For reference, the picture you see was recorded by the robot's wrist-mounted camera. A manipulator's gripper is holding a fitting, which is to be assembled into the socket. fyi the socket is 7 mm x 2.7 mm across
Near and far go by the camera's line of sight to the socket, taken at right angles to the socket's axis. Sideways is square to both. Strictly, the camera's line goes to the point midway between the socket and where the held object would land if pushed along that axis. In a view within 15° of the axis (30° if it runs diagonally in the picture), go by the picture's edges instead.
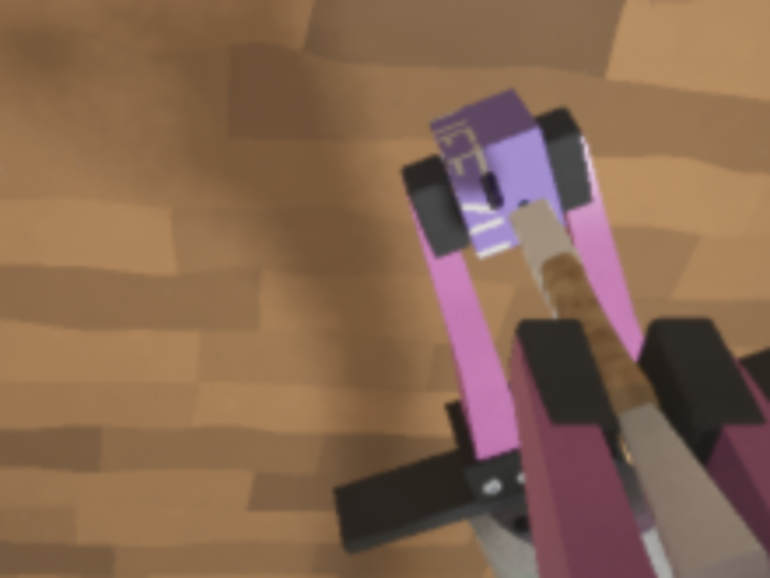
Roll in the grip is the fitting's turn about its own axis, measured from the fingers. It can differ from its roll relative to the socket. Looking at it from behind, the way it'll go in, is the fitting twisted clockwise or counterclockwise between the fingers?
counterclockwise
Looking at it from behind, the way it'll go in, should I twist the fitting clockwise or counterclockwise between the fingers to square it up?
clockwise
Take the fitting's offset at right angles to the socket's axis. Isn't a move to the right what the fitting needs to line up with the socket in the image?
No
